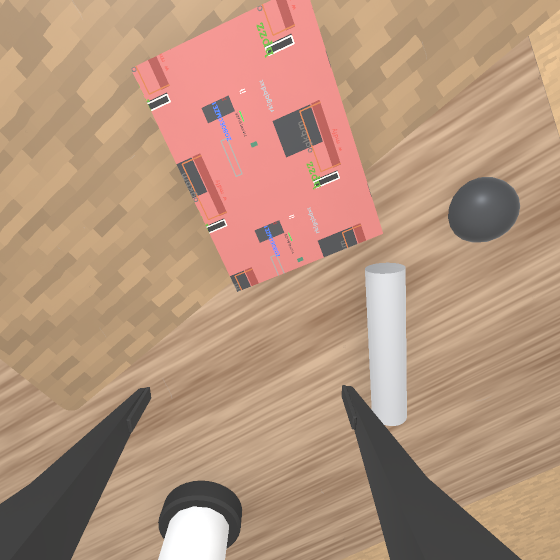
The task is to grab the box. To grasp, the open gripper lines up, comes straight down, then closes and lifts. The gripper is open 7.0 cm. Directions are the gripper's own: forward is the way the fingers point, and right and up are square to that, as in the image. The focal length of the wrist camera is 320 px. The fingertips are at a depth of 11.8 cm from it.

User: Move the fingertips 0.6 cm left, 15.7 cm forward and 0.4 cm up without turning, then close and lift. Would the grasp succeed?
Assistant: No.

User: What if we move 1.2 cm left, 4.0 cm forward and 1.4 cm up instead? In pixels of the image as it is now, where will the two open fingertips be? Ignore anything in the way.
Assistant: [154, 313] and [301, 313]

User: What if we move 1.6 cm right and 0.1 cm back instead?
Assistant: [192, 394] and [384, 392]

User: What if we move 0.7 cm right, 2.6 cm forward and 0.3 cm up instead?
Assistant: [186, 349] and [344, 348]

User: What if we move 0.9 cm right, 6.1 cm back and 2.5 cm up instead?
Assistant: [54, 498] and [480, 491]

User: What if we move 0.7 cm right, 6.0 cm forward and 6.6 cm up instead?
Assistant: [194, 198] and [338, 198]

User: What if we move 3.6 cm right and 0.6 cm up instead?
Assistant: [248, 376] and [439, 374]

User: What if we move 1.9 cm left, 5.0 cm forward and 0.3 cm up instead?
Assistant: [148, 326] and [285, 325]

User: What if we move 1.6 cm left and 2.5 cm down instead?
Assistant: [116, 446] and [297, 444]
